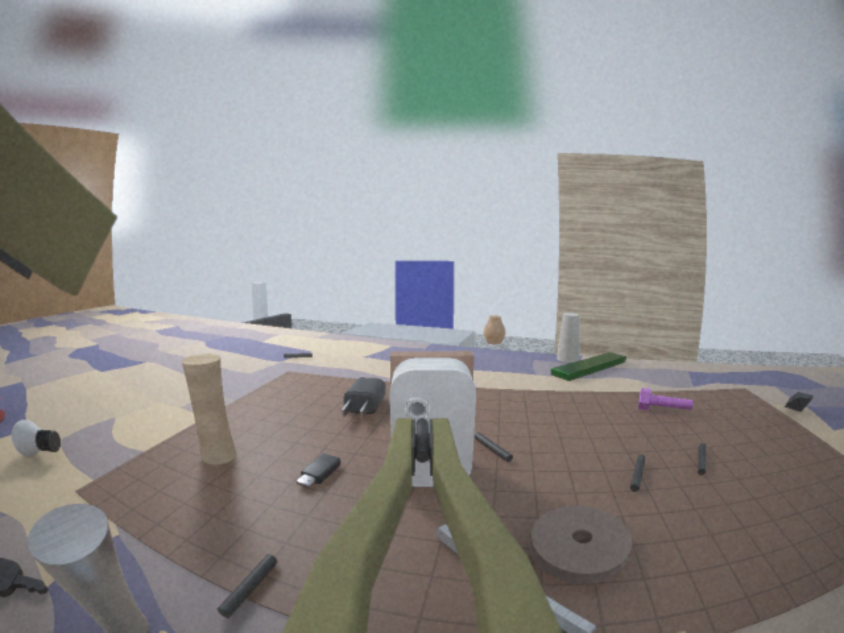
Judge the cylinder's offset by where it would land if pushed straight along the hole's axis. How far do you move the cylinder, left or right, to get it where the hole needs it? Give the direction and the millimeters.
2.1 mm left
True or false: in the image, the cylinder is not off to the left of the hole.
True
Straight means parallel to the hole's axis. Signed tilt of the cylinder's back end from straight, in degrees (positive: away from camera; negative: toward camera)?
-5.7°
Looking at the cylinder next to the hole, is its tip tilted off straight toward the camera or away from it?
Its tip is tilted off away from the camera.
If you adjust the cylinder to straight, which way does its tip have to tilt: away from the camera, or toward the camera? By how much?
Toward the camera, 5.7 degrees
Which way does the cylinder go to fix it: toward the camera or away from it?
Toward the camera, 2.3 mm.
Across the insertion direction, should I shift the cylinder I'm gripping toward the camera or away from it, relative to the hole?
I should shift it toward the camera.
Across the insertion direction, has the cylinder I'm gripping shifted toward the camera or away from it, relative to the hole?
It has shifted away from the camera.
